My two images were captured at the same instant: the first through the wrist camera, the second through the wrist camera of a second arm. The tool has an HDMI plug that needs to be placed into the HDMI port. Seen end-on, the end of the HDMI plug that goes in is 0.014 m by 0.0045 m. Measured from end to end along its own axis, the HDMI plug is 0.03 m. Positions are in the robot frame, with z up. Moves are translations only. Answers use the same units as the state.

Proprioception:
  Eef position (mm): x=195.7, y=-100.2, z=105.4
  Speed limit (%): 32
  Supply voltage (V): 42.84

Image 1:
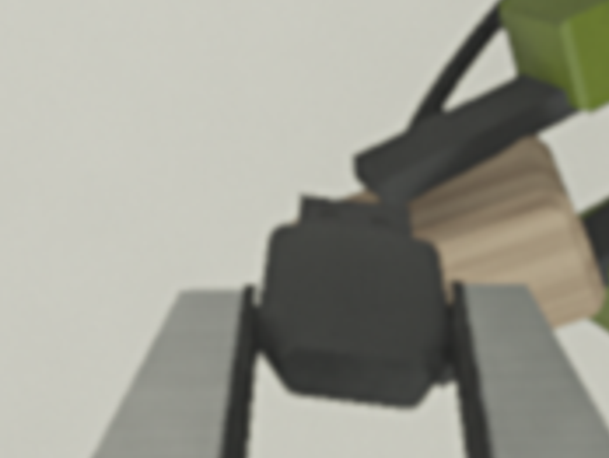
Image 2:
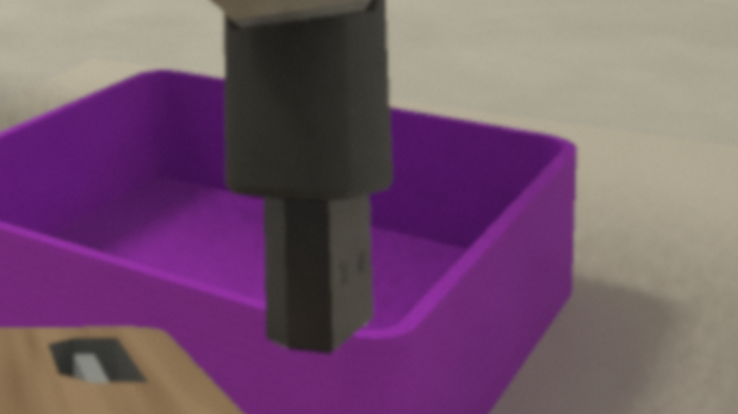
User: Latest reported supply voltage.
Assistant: 42.84 V
